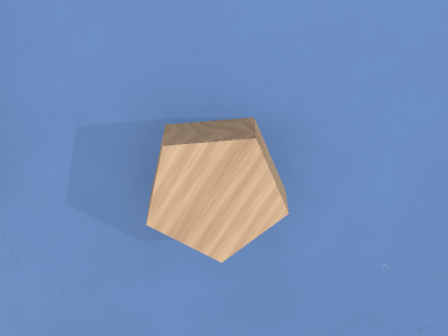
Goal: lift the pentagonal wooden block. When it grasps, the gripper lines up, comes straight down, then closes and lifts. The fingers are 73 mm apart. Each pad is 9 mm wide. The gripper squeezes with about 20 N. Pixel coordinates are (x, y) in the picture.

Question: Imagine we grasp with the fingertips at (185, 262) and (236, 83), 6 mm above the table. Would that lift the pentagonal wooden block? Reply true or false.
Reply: true
